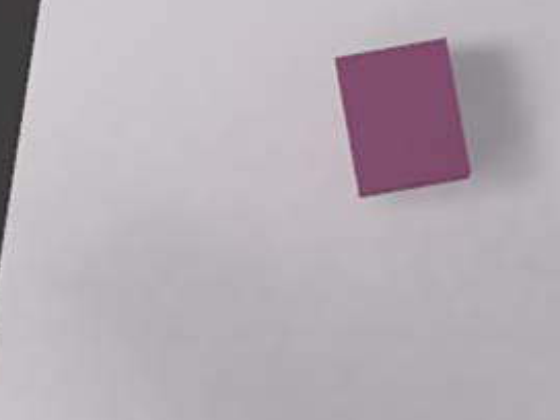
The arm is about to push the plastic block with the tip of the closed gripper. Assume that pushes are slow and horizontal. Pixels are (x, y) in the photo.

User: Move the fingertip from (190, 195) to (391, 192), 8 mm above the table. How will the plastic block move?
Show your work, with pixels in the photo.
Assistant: In the photo, it goes mostly right.
The center of mass is at (402, 118).
The push's line passes below the center of mass.
Pushing right, below the center of mass, turns it counterclockwise.
Answer: It slides, and turns counterclockwise by about 20° (seen from above).
